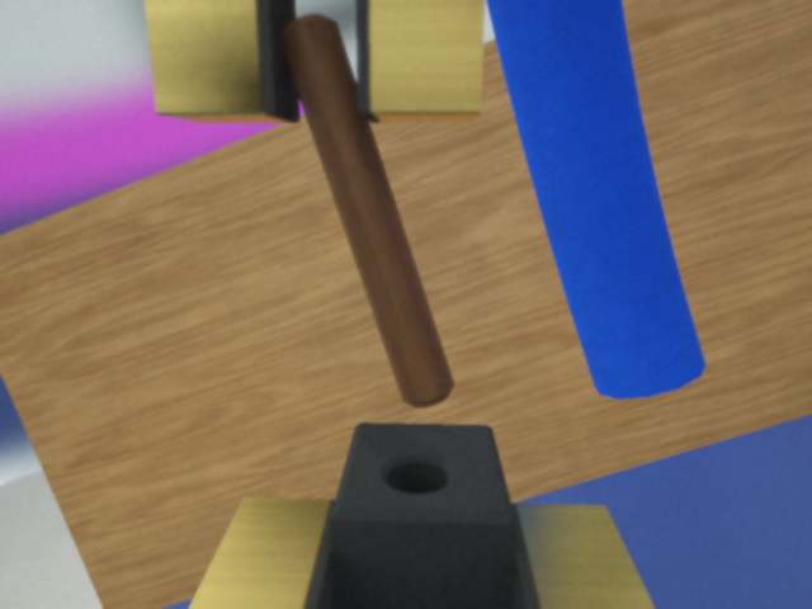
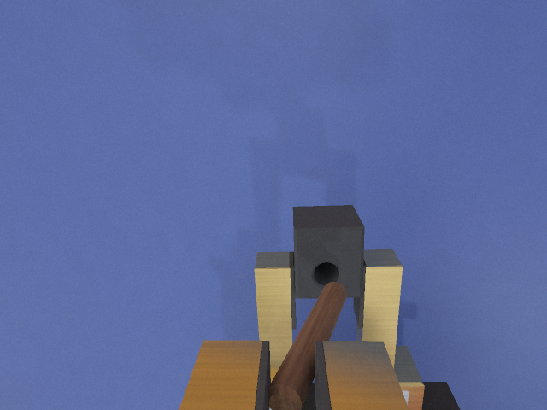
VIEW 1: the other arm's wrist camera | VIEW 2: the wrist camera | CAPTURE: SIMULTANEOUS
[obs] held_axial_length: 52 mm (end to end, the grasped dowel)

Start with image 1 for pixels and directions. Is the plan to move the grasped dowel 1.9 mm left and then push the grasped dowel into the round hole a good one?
Not yet. Swing the grasped dowel's tail end 18.4° right and 4.1° toward the camera, pivoting on its leading end. Then make that move, and push it straight in.
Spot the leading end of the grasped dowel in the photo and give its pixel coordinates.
[431, 400]
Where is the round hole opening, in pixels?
[417, 473]
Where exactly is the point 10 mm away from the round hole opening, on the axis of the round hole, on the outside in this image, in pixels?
[417, 409]
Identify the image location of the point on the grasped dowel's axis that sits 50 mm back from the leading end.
[311, 41]
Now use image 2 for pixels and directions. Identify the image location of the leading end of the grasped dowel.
[335, 291]
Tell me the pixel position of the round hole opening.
[326, 275]
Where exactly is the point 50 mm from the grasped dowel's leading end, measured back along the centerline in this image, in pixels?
[285, 397]
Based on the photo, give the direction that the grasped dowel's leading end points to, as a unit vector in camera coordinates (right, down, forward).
[0.36, -0.22, 0.91]
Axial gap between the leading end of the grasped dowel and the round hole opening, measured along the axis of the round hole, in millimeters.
11.4 mm
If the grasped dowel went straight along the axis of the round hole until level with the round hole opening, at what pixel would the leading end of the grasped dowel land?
[332, 274]
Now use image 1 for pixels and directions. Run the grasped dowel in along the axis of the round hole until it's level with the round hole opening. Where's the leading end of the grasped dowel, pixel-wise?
[430, 472]
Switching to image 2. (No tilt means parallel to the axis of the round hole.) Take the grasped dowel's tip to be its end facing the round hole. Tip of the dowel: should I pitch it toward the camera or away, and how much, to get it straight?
Toward, 7.6°
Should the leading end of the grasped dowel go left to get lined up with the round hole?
Yes
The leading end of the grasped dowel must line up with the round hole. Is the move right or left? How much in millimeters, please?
Left, 1.9 mm
